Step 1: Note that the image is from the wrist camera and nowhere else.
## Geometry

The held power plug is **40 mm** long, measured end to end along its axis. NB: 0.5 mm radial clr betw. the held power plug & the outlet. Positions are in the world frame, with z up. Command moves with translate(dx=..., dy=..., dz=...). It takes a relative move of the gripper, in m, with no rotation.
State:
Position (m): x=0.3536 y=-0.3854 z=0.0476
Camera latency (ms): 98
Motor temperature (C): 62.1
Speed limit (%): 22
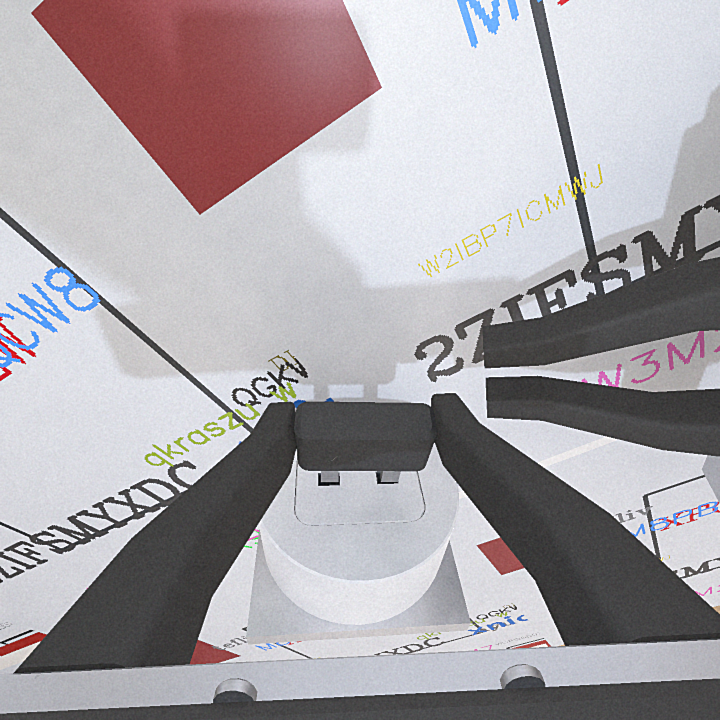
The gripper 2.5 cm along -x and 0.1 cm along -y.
translate(dx=-0.0250, dy=-0.0010, dz=0.0000)

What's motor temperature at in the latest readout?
62.1 C
